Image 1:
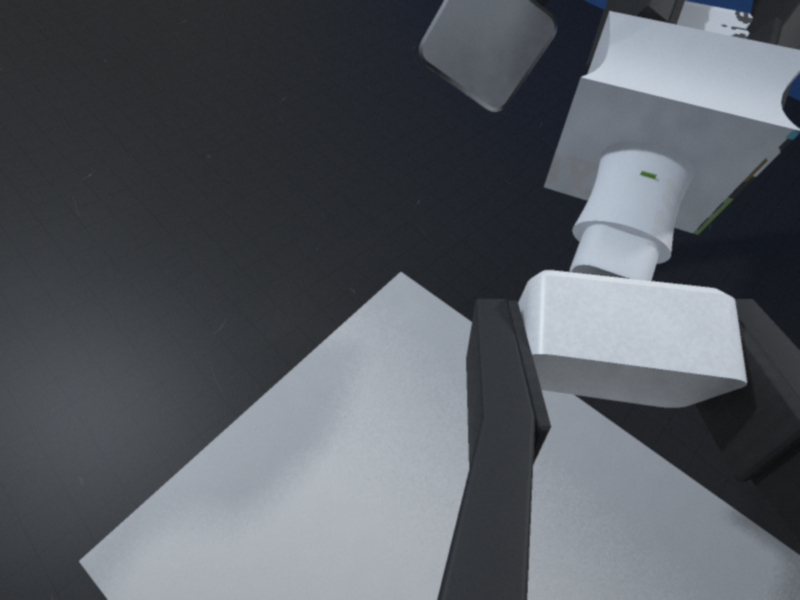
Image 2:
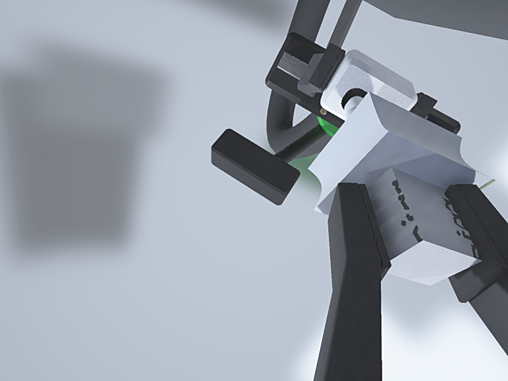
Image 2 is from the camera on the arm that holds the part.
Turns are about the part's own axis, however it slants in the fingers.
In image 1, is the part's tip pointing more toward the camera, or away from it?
toward
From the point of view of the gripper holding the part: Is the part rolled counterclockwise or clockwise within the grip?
clockwise
